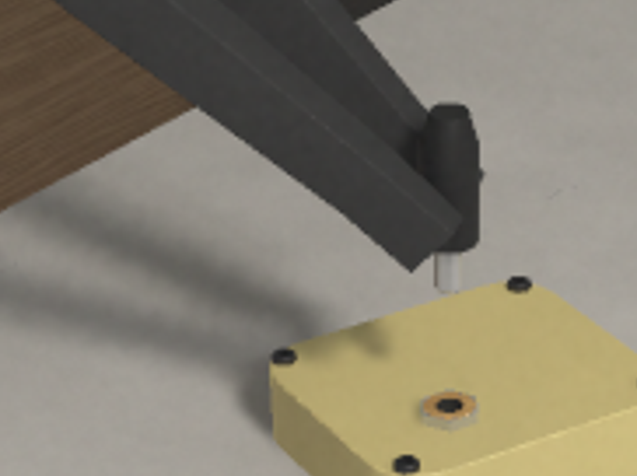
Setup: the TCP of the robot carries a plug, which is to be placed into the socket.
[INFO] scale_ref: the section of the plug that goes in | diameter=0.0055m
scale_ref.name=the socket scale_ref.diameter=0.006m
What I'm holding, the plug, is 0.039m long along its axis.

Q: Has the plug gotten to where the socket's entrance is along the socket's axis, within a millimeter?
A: no
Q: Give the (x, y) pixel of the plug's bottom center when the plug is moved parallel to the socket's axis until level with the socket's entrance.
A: (451,406)
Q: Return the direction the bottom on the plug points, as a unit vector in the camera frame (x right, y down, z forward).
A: [0.01, 0.82, 0.57]
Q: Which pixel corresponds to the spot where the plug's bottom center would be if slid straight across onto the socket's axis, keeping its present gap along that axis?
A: (446,288)
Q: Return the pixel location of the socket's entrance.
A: (449,405)
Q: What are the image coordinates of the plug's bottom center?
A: (448,289)
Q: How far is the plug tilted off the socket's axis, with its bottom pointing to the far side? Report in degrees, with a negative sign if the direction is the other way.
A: 1
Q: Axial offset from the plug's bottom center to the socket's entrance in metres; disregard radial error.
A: 0.027 m
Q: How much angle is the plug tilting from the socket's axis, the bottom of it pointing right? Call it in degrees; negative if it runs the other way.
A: -2
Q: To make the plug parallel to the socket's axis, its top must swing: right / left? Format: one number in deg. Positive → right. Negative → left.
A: -2
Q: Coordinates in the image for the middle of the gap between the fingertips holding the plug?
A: (448,222)
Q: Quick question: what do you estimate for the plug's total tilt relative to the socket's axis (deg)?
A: 2
